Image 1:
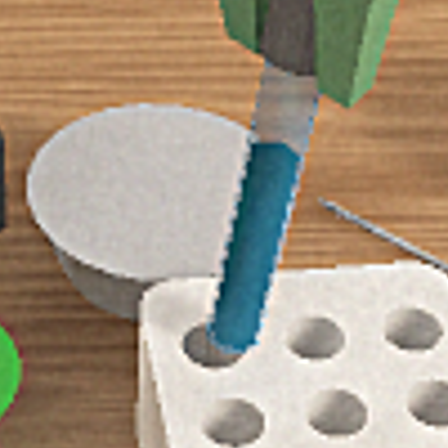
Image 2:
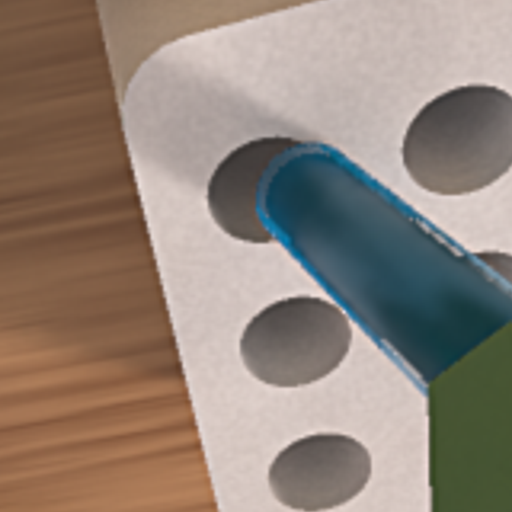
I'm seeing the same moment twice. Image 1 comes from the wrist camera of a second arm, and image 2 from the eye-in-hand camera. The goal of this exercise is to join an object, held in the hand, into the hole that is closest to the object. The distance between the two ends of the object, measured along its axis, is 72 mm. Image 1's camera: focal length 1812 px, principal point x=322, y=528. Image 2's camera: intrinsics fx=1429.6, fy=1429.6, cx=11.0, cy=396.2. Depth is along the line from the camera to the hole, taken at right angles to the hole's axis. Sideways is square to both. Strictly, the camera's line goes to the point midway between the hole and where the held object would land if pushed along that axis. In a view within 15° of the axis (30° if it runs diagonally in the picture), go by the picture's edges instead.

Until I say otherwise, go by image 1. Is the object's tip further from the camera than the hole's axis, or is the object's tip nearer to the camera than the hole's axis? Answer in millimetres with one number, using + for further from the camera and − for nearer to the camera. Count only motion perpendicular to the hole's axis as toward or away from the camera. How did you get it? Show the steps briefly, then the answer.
Image 1: leading end at x=231, y=340, hole at x=213, y=345
Image 2: leading end at x=303, y=190, hole at x=267, y=191
Let g be the gap along the axis, d the offset away from image 1's camera, and s the offset to the right in image 1
s ≈ 3.2 mm
In image 1 it looks 1.3 mm out along the axis: 0.7 g + 0.72 d = 1.3
In image 2 it looks 1.2 mm out along the axis: 0.53 g - 0.79 d + 0.31 s = 1.2
Solving: g = 1.3 mm, d = 0.6 mm
=> 0.6
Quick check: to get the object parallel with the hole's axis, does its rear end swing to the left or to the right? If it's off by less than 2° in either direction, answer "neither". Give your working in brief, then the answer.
Leading end at x=231, y=340
50 mm back along its center line: x=287, y=99
If it were straight, that would be at x=250, y=128
The difference has a component of 35.8 px to the right
At about 5.98 px/mm, that's 35.8 / 5.98 = 6.0 mm
Its rear end leans asin(6.0 / 50) = 7° that way, so its leading end points to the left
=> Left
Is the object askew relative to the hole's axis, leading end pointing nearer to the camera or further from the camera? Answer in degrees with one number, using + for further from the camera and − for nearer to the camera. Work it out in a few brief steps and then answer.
If it were straight, the object would be seen about 44° from end-on
It's seen about 57° from end-on
Its rear end leans 57 - 44 = 13° further from the camera, so its leading end points nearer to the camera
=> -13
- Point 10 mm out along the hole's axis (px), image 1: x=216, y=307
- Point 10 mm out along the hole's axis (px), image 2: x=286, y=245
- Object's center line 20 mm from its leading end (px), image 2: x=381, y=261
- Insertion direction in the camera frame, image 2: [-0.04, -0.62, 0.79]
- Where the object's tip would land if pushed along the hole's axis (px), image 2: x=300, y=184
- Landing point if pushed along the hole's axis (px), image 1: x=231, y=345
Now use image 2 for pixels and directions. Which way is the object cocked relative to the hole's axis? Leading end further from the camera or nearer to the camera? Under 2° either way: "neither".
Further
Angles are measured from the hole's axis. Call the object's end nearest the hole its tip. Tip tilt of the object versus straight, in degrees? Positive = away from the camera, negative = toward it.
+9°
